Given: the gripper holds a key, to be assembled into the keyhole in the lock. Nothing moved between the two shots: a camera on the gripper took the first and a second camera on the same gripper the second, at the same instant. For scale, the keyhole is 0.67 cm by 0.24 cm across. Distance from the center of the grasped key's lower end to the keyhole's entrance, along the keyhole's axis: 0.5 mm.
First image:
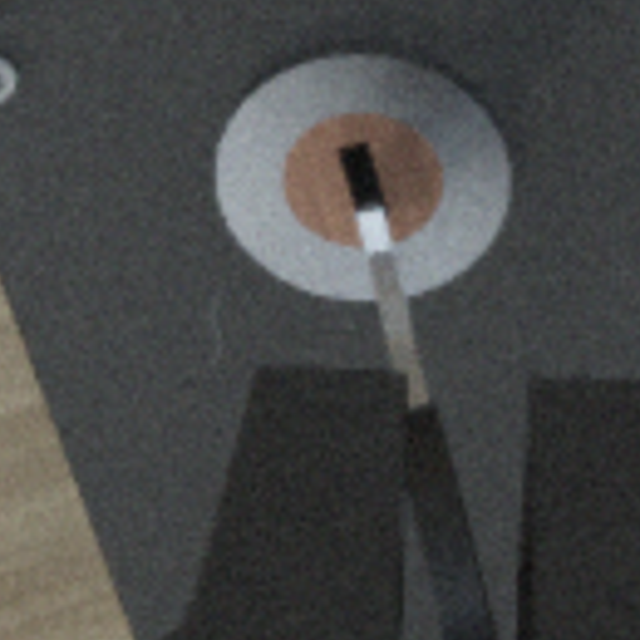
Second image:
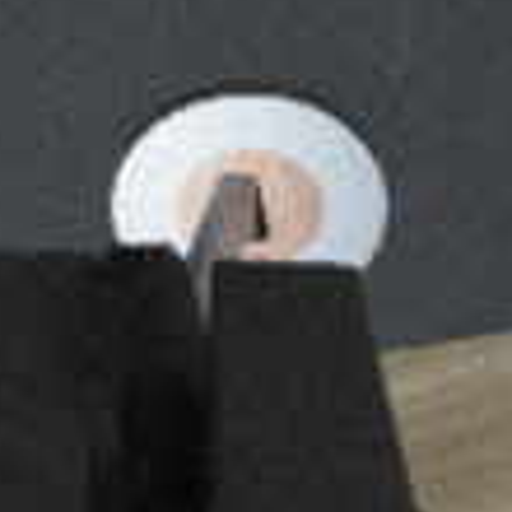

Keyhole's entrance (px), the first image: [362, 181]
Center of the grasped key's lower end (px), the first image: [369, 210]
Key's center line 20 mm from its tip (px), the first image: [420, 423]
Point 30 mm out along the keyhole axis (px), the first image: [339, 461]
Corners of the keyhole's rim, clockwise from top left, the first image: [336, 147], [368, 141], [389, 214], [357, 220]
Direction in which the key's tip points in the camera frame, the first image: [-0.19, -0.55, 0.81]
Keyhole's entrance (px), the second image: [249, 209]
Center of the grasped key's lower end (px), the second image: [244, 190]
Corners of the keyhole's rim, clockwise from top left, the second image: [226, 178], [256, 173], [273, 239], [243, 244]
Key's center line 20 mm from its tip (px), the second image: [192, 319]
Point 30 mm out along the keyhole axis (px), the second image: [263, 489]
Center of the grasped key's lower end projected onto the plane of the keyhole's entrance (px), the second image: [244, 186]
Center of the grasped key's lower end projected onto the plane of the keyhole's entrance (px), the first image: [370, 206]
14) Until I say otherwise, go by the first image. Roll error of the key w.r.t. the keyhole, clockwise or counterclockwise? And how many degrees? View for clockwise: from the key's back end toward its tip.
2 degrees clockwise
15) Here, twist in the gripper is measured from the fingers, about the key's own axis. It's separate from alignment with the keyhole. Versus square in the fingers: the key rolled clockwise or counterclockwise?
Counterclockwise
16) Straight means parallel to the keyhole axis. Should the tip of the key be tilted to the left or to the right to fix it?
The tip should be tilted to the right.
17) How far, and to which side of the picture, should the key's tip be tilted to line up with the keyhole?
13° to the right
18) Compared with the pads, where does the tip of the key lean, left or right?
Left
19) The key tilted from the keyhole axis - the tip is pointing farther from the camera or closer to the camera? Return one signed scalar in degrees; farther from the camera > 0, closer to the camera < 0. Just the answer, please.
-9
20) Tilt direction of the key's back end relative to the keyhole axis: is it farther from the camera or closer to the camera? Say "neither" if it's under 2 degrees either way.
Farther
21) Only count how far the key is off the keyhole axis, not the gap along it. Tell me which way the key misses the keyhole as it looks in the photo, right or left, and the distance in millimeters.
Right, 0.7 millimeters
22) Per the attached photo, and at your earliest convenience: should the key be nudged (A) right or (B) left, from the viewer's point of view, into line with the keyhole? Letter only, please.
B
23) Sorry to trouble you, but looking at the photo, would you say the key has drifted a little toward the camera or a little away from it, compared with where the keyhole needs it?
away
